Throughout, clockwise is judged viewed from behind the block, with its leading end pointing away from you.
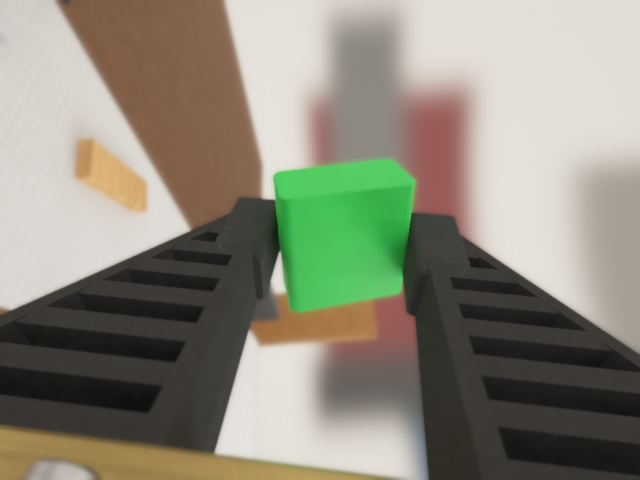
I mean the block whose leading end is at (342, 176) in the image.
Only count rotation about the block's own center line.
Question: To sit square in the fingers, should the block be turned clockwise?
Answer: no
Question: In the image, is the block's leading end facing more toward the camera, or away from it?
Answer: toward
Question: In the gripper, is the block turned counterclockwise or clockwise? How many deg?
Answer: clockwise, 19°
